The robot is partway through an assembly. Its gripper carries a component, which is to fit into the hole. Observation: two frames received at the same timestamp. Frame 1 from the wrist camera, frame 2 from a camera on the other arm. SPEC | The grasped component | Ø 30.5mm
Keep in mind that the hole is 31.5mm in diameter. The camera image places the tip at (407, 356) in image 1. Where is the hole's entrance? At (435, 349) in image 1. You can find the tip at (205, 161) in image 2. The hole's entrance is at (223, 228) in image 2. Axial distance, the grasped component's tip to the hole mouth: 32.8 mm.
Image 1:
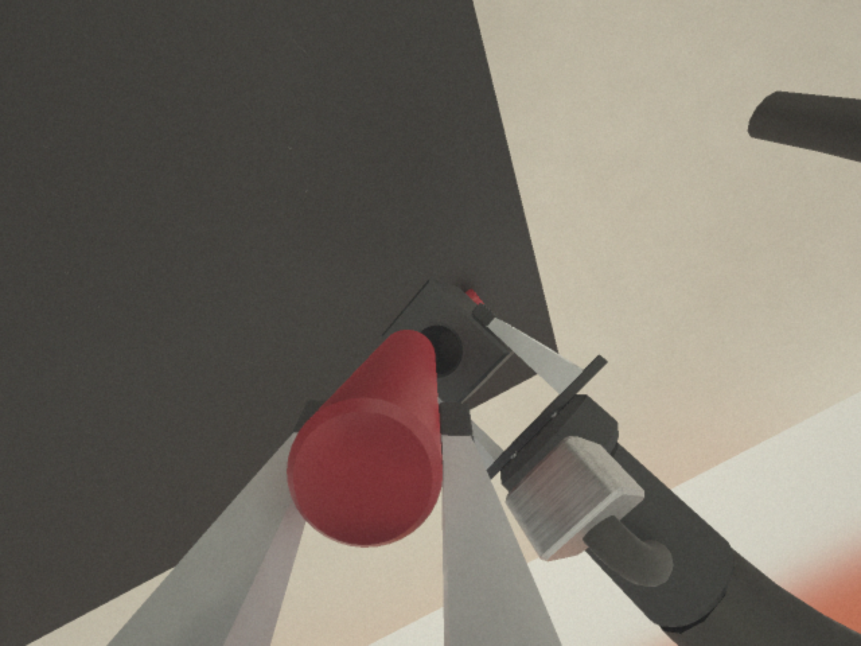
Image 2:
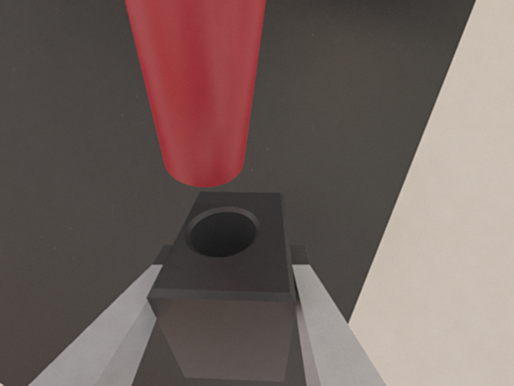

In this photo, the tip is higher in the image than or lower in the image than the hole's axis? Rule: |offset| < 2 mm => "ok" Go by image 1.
ok
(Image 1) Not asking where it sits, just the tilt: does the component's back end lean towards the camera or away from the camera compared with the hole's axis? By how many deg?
towards, 18°
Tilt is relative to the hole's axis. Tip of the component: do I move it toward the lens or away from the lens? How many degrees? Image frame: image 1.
Toward the lens, 18°
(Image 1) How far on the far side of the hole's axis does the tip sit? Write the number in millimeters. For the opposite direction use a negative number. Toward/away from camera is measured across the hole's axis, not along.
5.5
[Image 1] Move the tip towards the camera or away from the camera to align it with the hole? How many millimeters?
towards, 5.5 mm
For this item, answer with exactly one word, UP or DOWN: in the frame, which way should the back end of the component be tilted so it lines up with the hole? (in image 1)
UP
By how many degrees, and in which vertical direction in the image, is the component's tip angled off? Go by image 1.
9° up
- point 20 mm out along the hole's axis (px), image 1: (424, 352)
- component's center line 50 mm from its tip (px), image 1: (399, 378)
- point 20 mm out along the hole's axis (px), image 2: (218, 192)
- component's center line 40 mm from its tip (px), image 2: (200, 48)
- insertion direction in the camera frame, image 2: [0.00, 0.85, 0.53]
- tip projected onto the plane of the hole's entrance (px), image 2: (214, 224)
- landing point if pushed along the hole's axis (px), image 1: (427, 352)
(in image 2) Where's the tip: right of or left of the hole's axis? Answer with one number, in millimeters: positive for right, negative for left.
-3.7
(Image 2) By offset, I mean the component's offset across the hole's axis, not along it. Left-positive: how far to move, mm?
-3.7 mm
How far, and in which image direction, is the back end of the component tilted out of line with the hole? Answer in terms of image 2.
5° to the right
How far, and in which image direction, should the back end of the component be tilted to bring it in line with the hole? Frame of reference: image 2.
5° to the left
